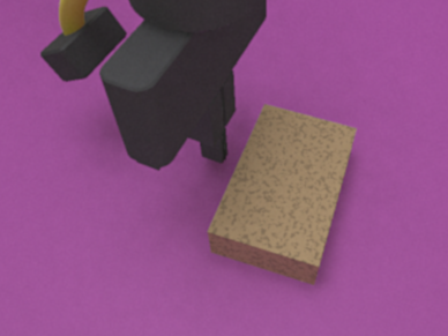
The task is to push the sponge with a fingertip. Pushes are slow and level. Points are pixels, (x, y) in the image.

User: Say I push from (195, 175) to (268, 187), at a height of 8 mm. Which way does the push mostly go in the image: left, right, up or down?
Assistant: right

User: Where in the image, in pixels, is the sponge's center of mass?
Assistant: (287, 187)

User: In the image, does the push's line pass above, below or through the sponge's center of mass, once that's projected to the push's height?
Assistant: Through it

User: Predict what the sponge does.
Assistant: It slides along with almost no turn.
